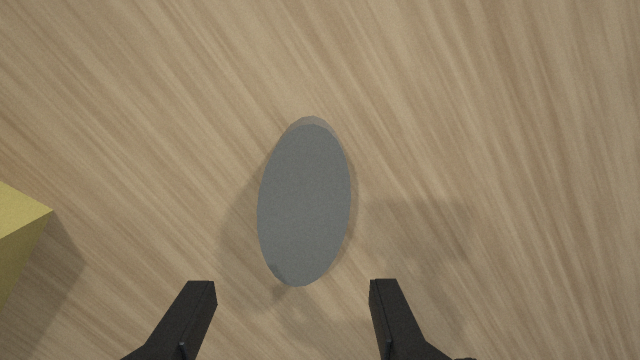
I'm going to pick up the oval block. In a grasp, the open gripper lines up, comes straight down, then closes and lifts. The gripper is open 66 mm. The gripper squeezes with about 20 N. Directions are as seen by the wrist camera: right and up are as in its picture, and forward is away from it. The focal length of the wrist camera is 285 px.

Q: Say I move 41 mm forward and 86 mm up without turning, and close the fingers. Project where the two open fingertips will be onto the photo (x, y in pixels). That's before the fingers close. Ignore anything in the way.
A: (243, 114) and (357, 114)

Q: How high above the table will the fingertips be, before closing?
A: 13 mm

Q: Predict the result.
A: It slips out as the fingers close.
